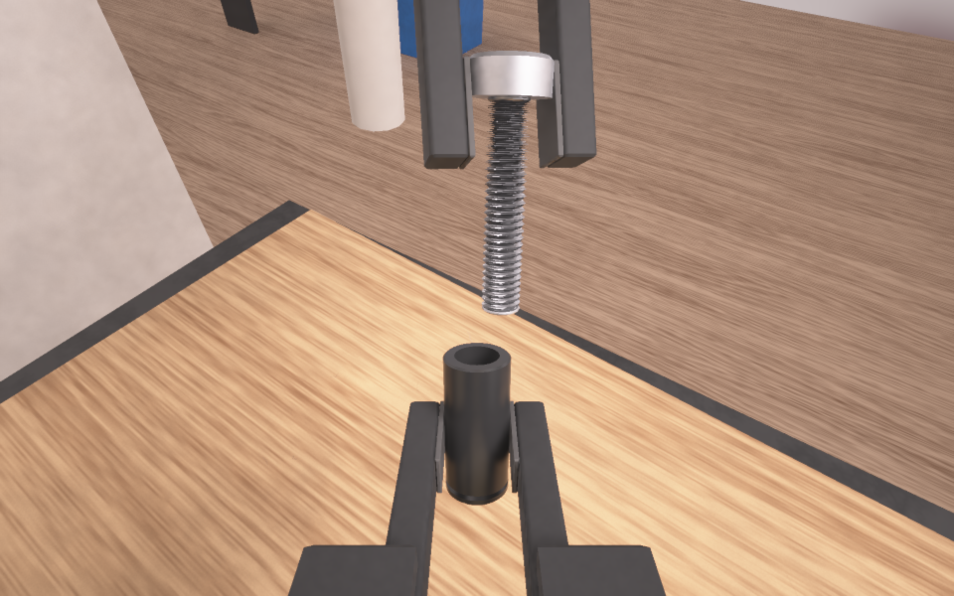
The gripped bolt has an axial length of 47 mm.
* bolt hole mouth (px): [477, 355]
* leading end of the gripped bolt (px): [500, 308]
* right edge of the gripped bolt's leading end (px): [518, 309]
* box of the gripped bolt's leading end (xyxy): [482, 302, 518, 315]
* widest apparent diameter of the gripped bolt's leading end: 37 px
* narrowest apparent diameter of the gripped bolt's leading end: 13 px
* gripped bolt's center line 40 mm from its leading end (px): [508, 100]
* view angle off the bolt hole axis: 65°
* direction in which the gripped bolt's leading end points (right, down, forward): [-0.02, 0.94, 0.34]
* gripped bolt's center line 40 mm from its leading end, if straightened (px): [503, 101]
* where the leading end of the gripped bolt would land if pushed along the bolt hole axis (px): [499, 348]
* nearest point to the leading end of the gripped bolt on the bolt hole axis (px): [477, 314]

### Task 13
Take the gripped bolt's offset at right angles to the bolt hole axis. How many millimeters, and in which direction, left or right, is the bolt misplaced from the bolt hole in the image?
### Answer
5 mm, right

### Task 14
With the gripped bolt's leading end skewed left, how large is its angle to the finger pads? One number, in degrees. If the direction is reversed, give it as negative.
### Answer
1

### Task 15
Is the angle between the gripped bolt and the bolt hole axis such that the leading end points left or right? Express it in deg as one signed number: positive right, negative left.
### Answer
-1

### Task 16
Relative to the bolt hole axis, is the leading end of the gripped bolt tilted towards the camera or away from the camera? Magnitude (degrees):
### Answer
away, 2°

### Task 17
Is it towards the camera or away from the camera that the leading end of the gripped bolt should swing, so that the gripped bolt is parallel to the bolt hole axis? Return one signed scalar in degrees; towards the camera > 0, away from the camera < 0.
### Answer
2

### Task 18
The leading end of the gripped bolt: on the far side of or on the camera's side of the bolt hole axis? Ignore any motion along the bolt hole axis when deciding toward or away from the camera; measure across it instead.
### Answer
far side
